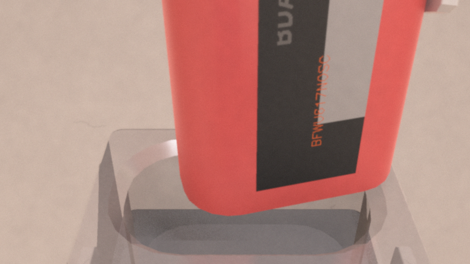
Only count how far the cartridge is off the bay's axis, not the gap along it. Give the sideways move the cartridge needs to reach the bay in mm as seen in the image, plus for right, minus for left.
-6 mm

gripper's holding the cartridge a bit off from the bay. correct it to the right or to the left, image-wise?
to the left

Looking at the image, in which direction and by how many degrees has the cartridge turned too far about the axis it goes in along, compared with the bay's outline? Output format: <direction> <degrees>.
counterclockwise 14

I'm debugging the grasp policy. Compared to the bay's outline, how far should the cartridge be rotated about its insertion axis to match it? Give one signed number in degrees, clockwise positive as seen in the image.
14°

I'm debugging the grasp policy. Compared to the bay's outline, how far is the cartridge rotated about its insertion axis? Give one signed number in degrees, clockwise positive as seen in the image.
-14°

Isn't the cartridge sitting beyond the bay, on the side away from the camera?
Yes

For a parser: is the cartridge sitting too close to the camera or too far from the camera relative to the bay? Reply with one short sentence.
It is too far from the camera.

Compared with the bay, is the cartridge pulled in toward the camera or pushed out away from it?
Pushed out
